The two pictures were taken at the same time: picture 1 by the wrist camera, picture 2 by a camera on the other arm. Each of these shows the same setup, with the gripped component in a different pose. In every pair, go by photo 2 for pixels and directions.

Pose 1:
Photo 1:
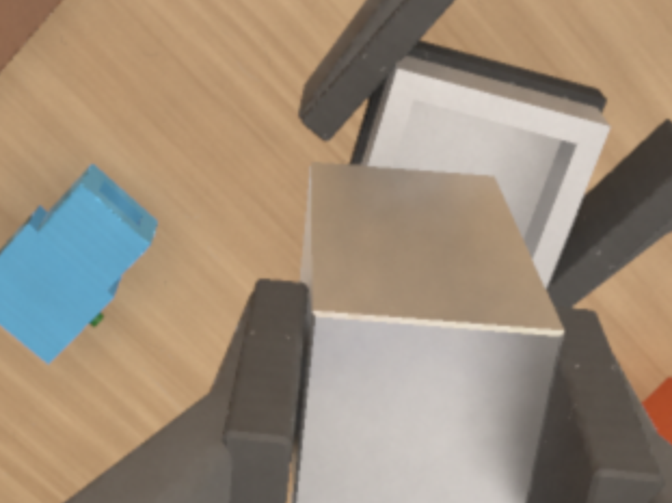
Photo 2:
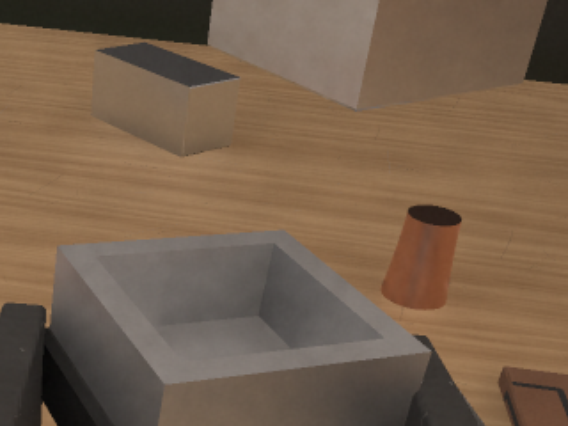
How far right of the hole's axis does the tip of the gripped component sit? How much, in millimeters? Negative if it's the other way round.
+9.1
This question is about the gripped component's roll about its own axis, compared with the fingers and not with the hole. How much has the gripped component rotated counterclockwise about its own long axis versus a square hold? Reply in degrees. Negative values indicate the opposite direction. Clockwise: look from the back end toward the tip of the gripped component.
0
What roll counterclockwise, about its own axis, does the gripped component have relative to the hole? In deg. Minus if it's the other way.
+10
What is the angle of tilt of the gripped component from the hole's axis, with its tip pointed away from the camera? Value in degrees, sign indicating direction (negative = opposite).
+1
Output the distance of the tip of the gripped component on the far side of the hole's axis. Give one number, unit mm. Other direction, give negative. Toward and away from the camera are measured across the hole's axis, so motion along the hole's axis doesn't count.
+9.9
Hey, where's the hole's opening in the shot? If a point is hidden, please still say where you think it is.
(233,295)

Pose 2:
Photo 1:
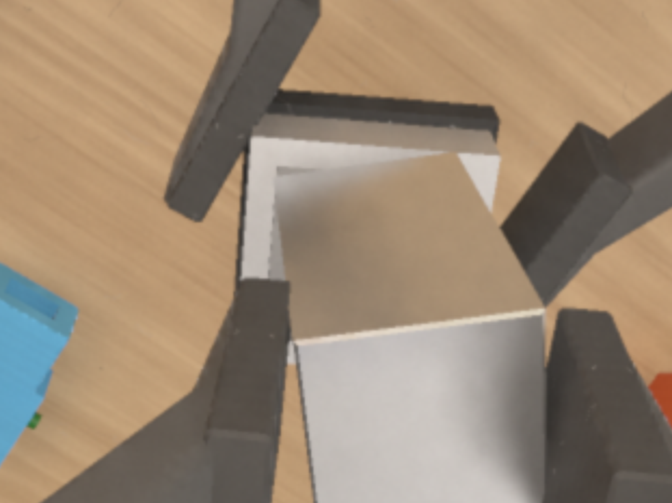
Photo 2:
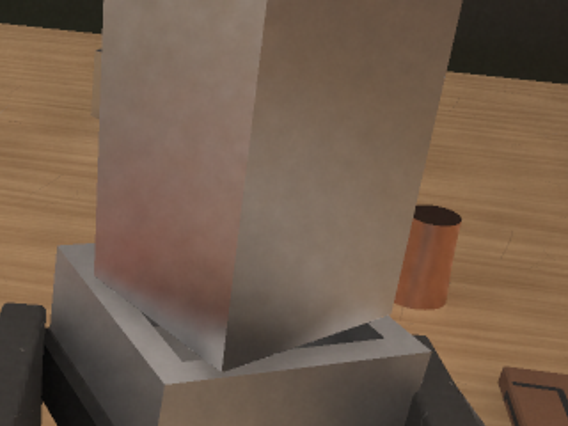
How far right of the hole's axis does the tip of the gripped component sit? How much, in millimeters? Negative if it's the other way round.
+0.6
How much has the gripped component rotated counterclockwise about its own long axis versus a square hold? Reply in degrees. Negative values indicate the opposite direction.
+11
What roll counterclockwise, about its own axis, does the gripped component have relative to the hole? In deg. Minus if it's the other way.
+11
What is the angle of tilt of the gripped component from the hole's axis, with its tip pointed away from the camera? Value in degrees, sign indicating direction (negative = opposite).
+2
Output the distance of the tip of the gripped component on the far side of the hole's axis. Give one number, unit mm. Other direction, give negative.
-3.0
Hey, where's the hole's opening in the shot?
(233,295)

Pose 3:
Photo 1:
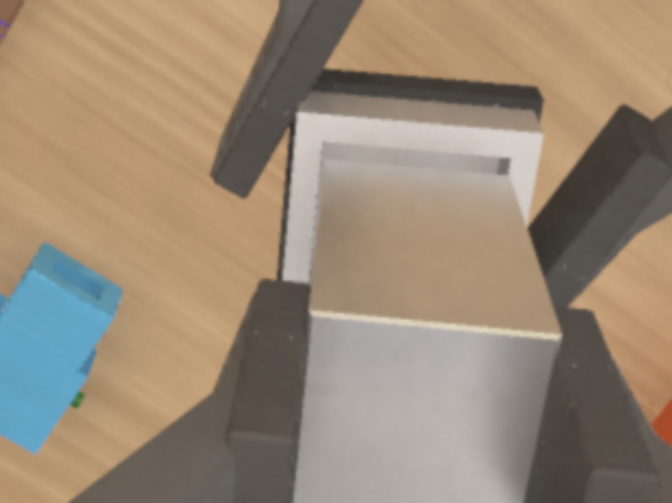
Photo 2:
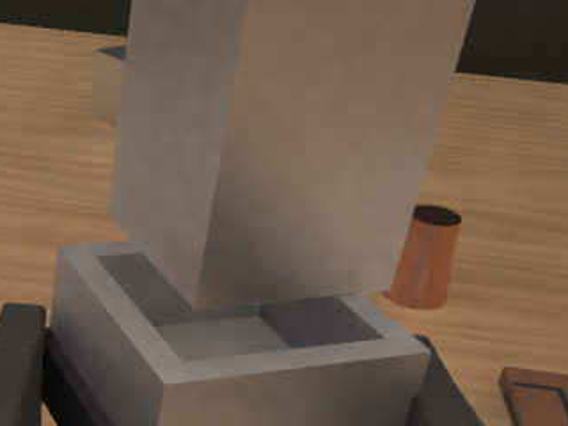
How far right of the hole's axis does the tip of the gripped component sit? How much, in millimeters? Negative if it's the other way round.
0.0
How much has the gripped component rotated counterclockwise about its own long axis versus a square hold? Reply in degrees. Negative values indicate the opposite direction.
0
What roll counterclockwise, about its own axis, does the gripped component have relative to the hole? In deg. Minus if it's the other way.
0
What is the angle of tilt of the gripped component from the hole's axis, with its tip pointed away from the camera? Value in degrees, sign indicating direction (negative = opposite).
0
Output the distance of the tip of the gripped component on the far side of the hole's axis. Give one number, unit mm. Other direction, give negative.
0.0
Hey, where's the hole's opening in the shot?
(233,295)

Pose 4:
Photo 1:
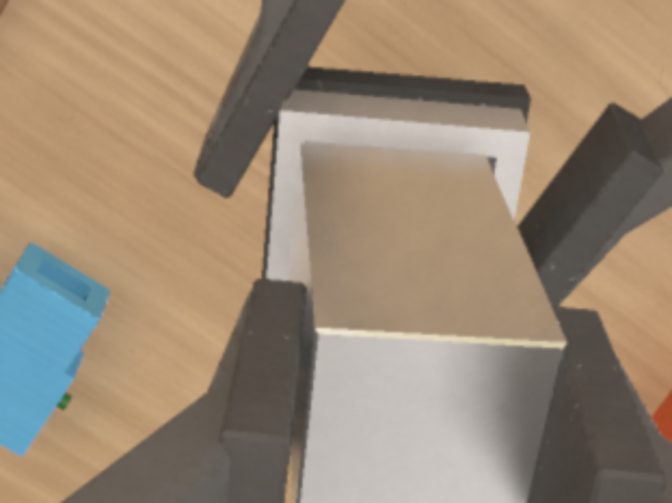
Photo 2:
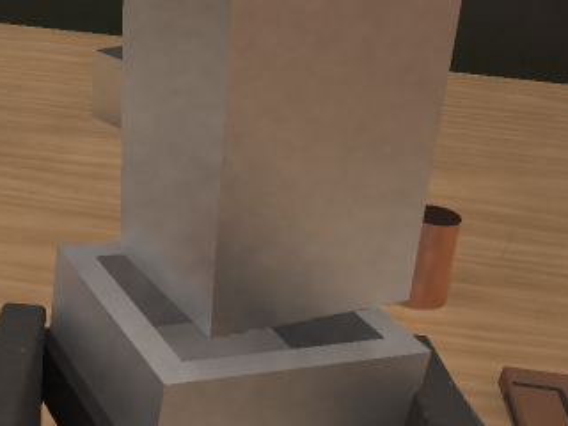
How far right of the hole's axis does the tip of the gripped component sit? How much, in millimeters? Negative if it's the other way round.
+2.4
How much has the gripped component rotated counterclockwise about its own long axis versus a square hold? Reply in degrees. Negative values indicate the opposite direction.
0
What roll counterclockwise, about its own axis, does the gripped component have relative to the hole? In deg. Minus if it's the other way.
0
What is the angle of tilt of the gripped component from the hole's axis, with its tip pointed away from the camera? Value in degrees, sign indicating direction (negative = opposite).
-1
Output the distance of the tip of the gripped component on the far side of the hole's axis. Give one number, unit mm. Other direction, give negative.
-0.9
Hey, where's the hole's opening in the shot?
(233,295)

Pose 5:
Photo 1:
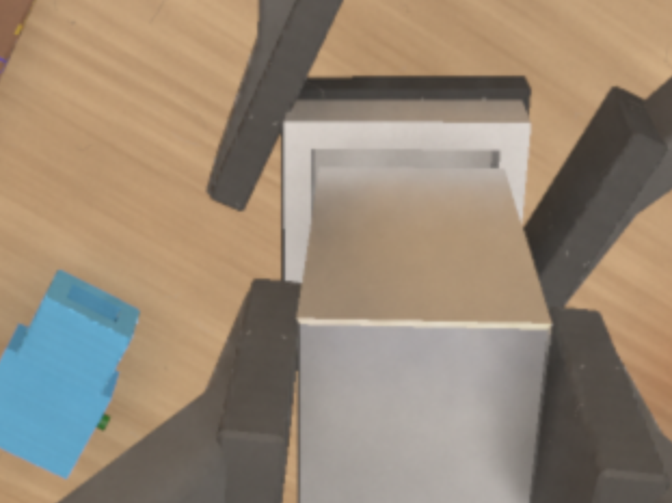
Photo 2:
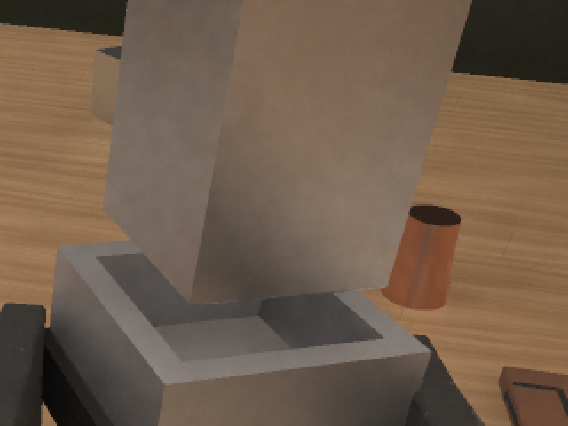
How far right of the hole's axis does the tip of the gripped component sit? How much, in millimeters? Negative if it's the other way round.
-0.6
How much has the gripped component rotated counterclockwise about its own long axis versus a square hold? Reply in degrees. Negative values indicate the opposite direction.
+5
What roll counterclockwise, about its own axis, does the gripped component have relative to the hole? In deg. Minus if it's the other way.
0
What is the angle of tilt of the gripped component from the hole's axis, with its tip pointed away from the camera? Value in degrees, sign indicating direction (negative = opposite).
0
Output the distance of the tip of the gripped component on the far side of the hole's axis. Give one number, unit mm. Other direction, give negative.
-0.4
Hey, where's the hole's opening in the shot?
(233,295)
